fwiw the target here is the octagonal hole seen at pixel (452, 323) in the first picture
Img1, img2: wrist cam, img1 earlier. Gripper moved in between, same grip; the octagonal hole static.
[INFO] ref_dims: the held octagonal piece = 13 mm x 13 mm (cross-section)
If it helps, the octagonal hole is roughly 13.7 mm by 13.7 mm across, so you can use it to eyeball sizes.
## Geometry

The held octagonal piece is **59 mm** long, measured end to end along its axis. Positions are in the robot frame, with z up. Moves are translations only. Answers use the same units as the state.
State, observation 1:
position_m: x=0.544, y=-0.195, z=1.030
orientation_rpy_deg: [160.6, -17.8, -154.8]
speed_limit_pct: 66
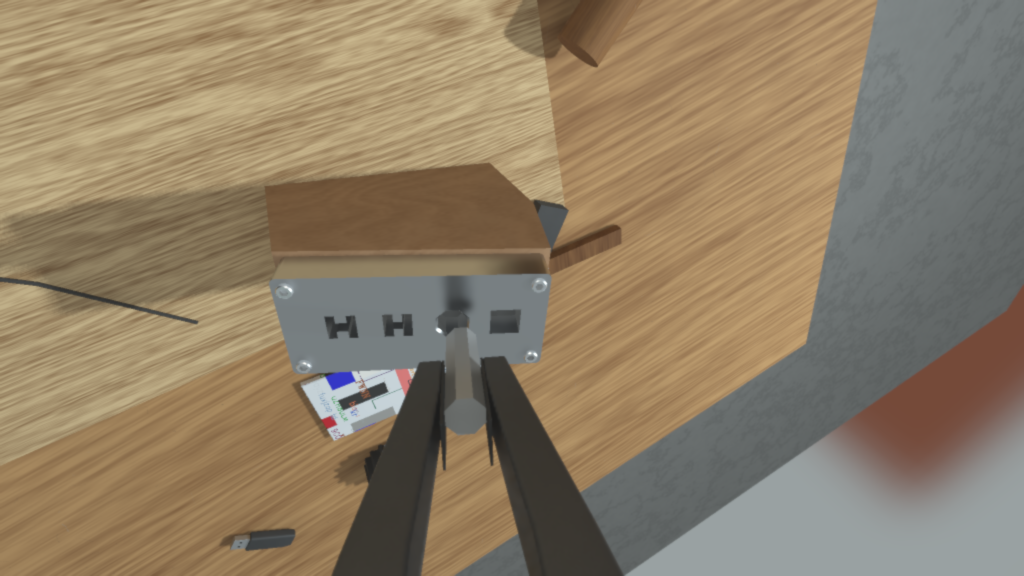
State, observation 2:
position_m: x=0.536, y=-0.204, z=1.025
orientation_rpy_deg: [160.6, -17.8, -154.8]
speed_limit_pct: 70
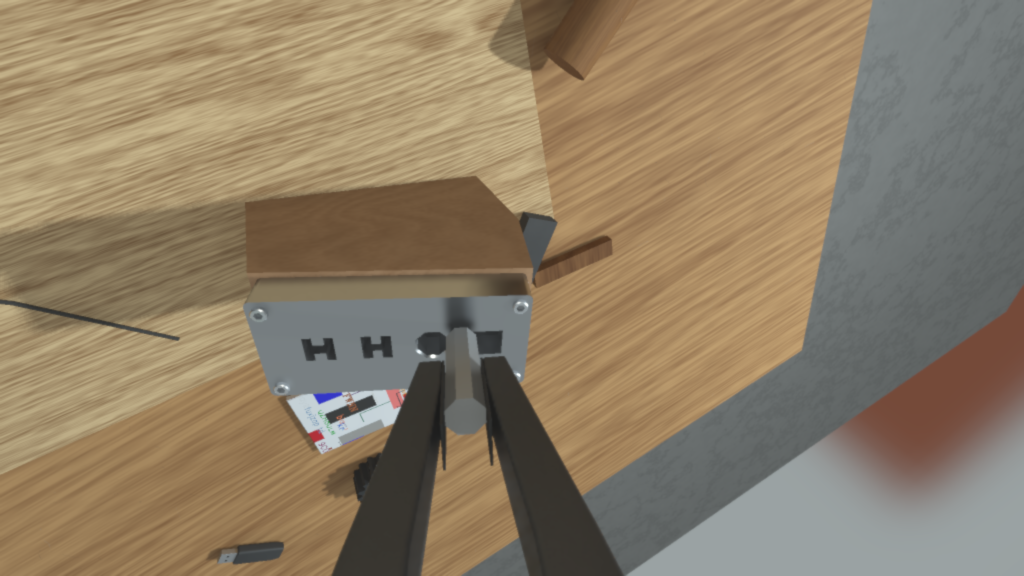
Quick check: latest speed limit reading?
70%
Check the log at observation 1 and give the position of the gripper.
x=0.544, y=-0.195, z=1.030
